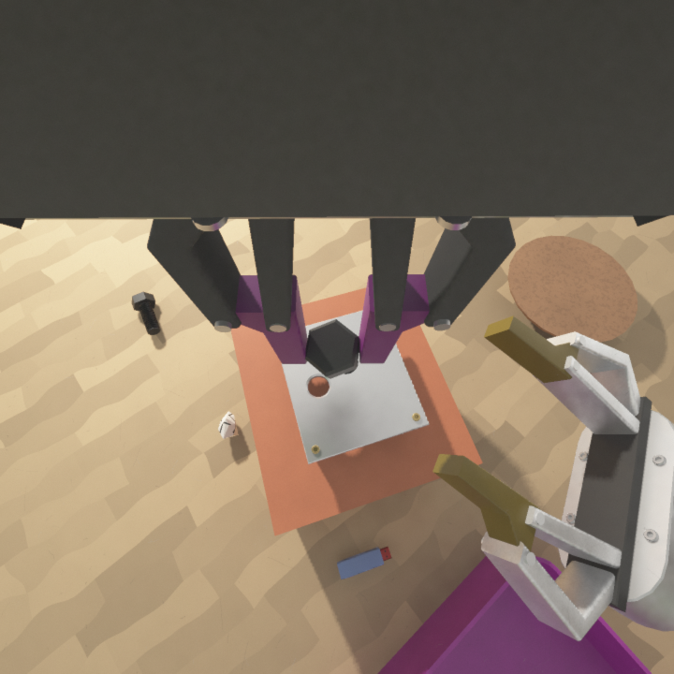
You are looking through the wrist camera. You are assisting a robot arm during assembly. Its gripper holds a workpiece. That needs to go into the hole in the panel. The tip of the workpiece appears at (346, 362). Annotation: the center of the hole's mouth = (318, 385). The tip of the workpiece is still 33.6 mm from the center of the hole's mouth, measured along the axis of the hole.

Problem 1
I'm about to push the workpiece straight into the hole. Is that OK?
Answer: No. Tilt the workpiece's rear end 10 degrees to the right and 13 degrees further from the camera, pivoting on its lower end. Move the workpiece 14 mm to the left and 1 mm nearer to the camera. Then push it straight in.
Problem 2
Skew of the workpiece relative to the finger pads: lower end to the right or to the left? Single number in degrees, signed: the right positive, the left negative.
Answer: +10
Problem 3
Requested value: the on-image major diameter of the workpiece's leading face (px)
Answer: 24
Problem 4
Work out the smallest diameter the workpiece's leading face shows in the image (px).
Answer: 24
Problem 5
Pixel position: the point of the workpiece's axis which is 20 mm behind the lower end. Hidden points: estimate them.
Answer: (339, 355)
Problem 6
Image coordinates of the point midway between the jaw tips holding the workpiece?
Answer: (333, 349)
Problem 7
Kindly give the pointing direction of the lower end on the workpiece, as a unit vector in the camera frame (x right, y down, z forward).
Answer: [0.16, 0.20, 0.97]
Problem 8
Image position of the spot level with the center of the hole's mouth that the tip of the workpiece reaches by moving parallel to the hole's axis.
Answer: (344, 383)
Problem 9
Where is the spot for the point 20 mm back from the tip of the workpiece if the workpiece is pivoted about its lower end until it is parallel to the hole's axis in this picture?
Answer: (347, 345)
